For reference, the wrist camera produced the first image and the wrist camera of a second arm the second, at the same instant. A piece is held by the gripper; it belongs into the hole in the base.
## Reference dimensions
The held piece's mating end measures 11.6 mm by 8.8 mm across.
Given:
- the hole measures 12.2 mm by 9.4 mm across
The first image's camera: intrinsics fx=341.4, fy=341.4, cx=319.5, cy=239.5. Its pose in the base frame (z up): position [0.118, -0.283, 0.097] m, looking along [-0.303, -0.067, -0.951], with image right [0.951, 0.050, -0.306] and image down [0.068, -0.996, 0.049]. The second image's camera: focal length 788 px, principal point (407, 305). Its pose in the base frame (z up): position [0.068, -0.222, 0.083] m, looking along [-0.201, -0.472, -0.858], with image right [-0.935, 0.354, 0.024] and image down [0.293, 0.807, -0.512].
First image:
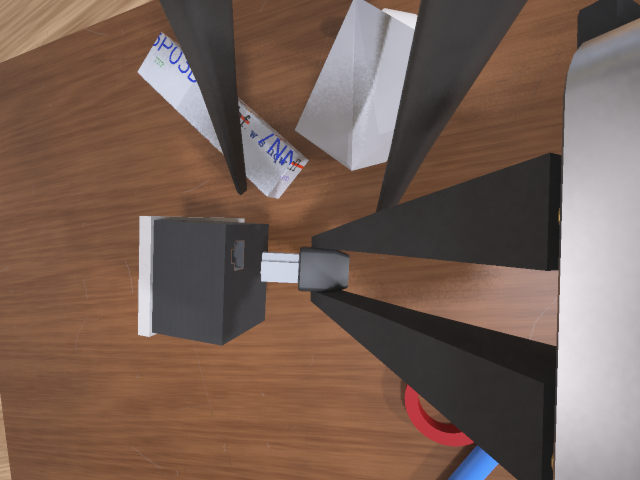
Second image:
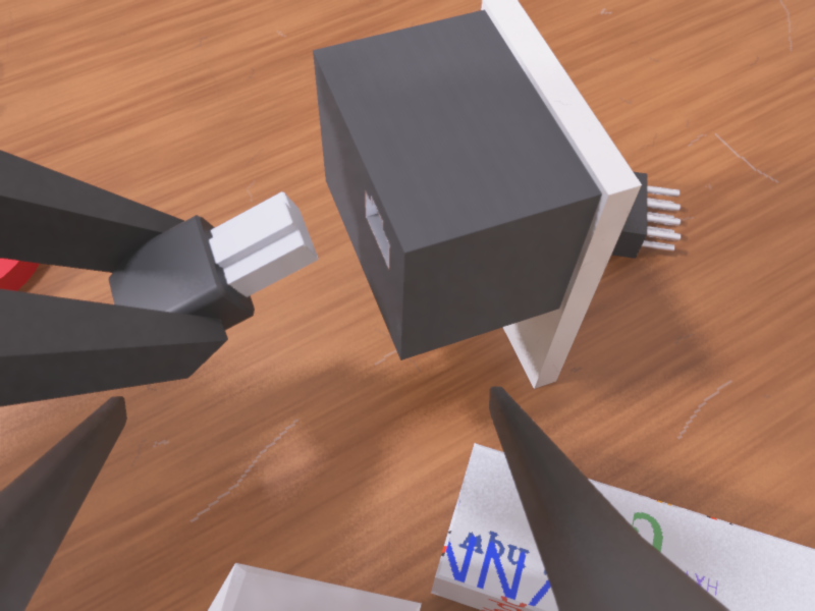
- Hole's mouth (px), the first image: (239, 255)
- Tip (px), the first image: (262, 266)
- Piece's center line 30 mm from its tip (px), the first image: (335, 269)
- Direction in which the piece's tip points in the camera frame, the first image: [-1.00, -0.05, -0.05]
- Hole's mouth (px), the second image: (377, 229)
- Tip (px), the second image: (301, 225)
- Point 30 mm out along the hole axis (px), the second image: (212, 277)
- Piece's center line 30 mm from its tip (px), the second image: (156, 302)
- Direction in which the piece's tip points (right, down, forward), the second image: [0.89, -0.45, -0.12]
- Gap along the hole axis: 12.9 mm
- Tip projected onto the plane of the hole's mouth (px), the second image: (371, 205)
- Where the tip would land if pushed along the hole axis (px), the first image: (235, 263)
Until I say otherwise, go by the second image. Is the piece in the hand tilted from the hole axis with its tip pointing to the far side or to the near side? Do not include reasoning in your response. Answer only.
Near side
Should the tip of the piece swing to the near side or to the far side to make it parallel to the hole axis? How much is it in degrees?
Far side, 17°
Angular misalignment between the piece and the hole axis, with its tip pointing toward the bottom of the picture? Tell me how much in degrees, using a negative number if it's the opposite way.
-12
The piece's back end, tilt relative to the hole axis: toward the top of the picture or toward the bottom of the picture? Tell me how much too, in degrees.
Down, 12°
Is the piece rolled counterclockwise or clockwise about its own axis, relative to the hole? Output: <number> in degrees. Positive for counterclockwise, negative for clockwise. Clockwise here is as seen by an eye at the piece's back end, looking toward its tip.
-3
